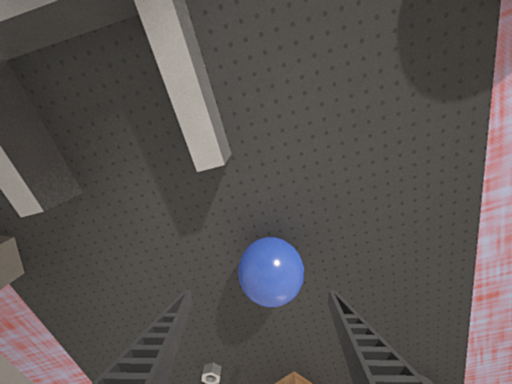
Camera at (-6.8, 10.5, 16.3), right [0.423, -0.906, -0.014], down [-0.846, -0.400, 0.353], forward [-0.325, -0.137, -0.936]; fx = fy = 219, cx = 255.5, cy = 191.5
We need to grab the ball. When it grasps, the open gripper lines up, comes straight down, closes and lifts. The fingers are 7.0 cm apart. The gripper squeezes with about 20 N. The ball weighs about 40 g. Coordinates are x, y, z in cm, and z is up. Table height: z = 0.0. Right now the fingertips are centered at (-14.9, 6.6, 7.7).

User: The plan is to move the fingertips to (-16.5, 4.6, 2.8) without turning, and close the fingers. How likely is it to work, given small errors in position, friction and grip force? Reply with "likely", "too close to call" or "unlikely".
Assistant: likely

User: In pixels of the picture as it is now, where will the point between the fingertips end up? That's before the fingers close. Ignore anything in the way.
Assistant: (274, 268)

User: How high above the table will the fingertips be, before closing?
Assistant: 2.8 cm

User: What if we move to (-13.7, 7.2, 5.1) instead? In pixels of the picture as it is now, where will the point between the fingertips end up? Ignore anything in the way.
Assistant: (260, 244)

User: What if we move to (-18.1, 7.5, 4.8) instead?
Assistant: (227, 289)

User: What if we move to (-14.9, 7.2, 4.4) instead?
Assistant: (252, 253)

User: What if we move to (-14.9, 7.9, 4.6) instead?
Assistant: (241, 250)

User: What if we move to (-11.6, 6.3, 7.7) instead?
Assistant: (296, 250)

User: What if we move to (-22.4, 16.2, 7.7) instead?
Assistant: (49, 331)

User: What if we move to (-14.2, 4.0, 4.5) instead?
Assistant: (300, 263)

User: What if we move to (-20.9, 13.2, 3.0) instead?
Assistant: (148, 271)
